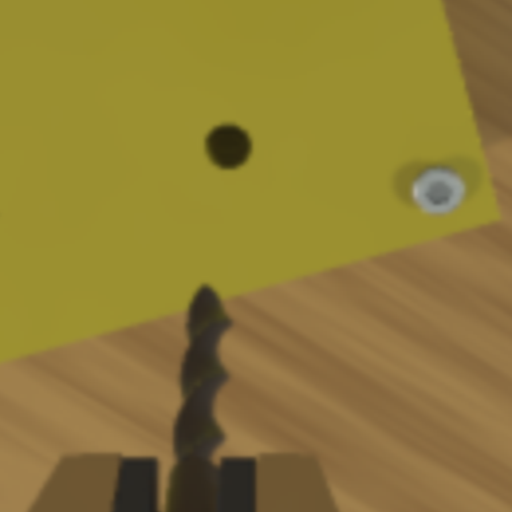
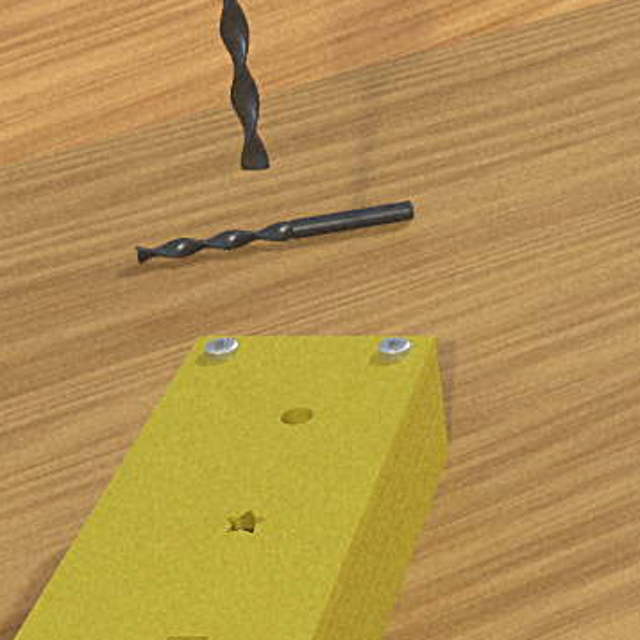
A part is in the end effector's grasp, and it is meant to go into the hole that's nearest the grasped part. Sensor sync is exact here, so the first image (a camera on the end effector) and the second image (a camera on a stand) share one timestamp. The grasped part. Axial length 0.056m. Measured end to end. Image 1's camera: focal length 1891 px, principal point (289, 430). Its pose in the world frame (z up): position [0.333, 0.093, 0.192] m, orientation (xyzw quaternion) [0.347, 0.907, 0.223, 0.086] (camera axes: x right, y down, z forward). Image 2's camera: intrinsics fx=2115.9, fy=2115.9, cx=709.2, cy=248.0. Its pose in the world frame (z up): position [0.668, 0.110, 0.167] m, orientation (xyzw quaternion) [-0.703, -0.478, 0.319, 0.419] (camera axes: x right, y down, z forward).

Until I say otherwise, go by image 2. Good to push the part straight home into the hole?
Yes. It's lined up and straight, so guide it straight in.
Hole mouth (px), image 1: (228, 146)
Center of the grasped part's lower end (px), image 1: (211, 304)
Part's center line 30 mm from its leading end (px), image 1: (196, 475)
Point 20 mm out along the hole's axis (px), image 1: (221, 216)
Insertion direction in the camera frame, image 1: [0.00, -0.46, 0.89]
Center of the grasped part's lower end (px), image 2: (255, 168)
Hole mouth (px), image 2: (297, 416)
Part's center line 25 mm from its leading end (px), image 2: (230, 4)
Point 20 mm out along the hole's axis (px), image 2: (279, 300)
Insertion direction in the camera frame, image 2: [0.05, 0.89, 0.44]
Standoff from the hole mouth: 41.5 mm
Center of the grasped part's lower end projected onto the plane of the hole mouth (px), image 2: (294, 416)
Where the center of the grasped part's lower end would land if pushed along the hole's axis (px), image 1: (227, 143)
